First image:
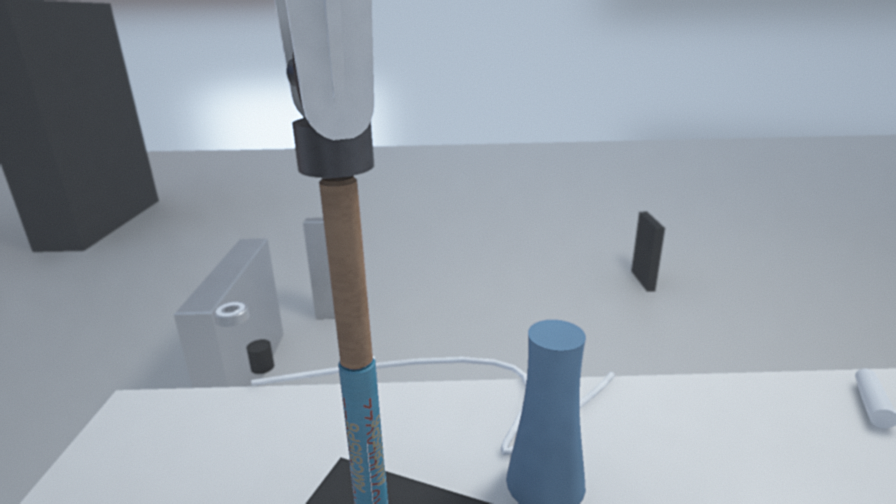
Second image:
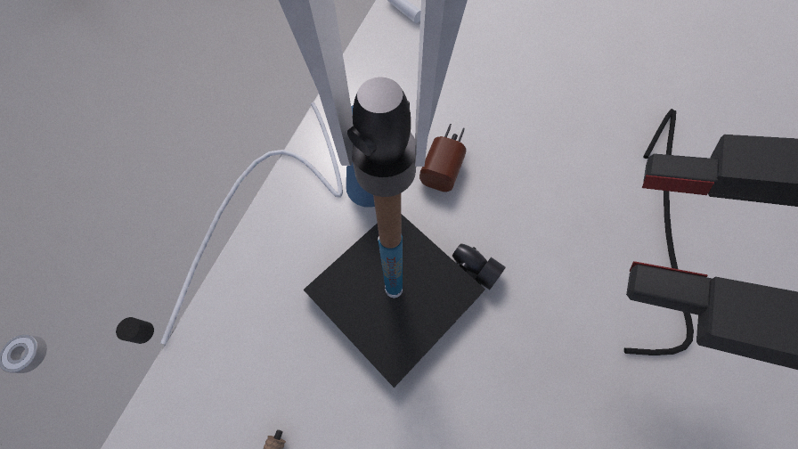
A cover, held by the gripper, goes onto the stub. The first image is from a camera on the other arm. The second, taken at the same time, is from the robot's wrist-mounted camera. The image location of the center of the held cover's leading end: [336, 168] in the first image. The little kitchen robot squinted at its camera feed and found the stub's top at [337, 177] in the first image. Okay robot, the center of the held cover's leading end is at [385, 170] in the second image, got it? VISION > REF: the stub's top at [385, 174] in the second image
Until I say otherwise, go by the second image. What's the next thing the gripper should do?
It's lined up and straight, so slide it straight on.
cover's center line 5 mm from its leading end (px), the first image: [335, 151]
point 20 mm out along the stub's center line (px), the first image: [330, 108]
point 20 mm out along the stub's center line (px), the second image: [383, 142]
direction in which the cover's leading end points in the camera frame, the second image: [0.01, 0.39, 0.92]
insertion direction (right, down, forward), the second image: [0.01, 0.39, 0.92]
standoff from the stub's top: 3 mm
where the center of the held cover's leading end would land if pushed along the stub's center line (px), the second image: [385, 174]
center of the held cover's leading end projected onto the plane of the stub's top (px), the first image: [337, 177]
